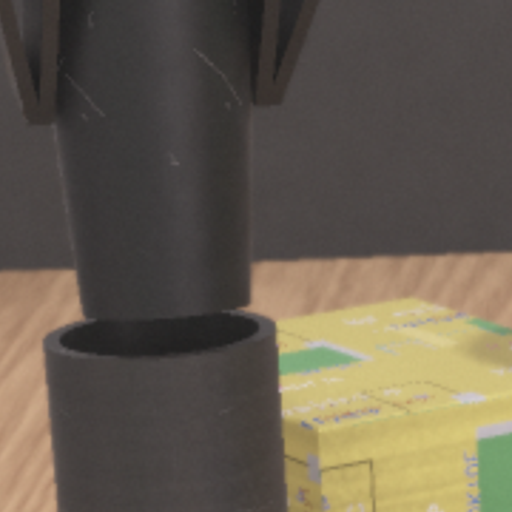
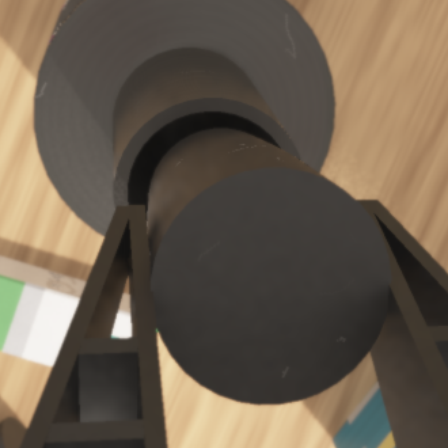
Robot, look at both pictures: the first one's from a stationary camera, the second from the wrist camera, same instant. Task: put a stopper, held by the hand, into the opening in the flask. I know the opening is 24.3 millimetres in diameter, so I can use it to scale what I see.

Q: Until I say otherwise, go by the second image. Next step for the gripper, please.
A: Tilt the stopper's back end 3° left and 5° farther from the camera, pivoting on its tip. Shift the stopper 0.1 cm left. Then push it straight in.
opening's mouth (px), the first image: (159, 333)
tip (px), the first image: (167, 309)
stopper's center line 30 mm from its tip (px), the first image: (147, 54)
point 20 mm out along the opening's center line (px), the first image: (147, 166)
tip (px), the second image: (219, 198)
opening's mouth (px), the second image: (210, 191)
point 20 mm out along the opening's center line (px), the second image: (225, 241)
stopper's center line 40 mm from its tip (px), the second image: (269, 282)
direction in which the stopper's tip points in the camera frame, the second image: [-0.09, -0.09, 0.99]
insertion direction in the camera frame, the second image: [-0.07, -0.19, 0.98]
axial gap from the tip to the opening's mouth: 0.3 cm
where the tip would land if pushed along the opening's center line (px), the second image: (217, 192)
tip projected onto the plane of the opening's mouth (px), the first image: (168, 332)
